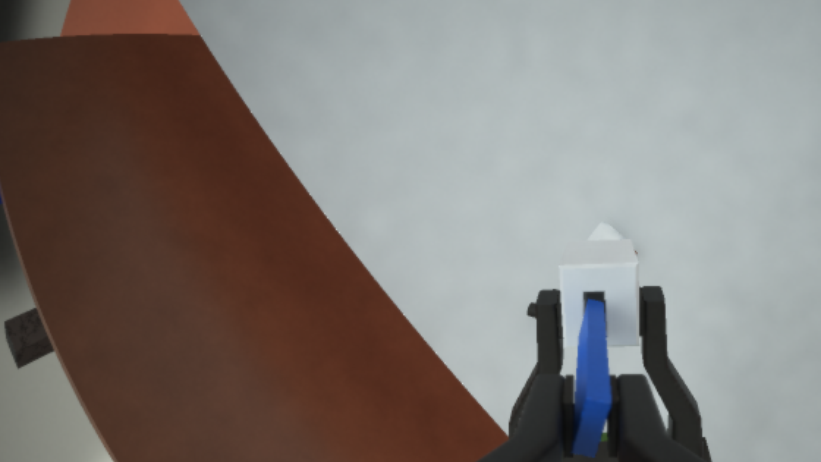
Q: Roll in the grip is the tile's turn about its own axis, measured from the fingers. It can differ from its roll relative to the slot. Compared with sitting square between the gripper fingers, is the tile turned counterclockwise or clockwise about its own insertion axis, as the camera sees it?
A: Clockwise

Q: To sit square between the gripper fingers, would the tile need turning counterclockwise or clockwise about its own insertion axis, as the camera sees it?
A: Counterclockwise

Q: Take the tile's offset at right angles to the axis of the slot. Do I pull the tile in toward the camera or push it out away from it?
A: Pull it in toward the camera, 2 mm.

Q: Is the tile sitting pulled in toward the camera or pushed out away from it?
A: Pushed out away from the camera, 2 mm.

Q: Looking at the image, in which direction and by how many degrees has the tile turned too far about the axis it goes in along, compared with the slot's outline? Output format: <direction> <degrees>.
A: clockwise 16

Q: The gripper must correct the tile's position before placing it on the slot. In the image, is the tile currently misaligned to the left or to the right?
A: To the left

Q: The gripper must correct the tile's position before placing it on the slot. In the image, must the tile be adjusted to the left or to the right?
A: To the right
